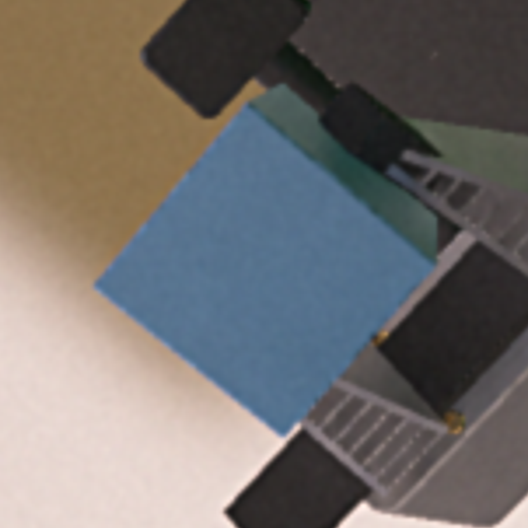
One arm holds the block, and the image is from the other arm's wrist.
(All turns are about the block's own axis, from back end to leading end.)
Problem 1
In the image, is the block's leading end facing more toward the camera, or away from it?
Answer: toward
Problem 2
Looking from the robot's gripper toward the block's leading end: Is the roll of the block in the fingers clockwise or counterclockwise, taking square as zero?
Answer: clockwise
